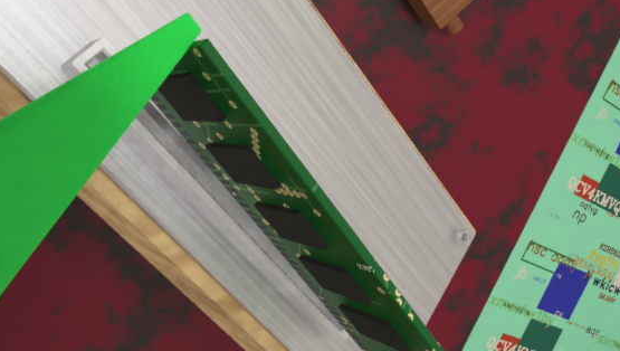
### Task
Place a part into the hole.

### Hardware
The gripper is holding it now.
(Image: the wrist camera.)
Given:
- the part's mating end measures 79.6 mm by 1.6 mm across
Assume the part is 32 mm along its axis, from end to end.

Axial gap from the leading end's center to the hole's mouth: 9 mm

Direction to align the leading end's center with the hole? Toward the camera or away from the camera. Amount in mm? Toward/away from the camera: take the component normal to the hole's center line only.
0 mm
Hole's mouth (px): (238, 209)
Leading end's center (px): (258, 221)
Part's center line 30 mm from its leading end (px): (353, 246)

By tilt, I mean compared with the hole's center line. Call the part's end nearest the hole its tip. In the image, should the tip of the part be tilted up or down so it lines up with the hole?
down

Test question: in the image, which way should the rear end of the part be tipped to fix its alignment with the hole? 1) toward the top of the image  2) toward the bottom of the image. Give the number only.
1
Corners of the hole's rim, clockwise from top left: (87, 64), (103, 51), (351, 318), (342, 332)

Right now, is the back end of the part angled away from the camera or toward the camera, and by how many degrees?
Toward the camera, 2 degrees

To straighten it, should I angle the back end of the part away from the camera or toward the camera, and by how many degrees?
Away from the camera, 2 degrees
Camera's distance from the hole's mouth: 13.2 cm
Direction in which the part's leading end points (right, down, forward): [-0.65, 0.04, 0.76]
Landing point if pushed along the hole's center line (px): (235, 217)

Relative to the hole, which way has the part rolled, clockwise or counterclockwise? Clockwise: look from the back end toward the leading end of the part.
Clockwise
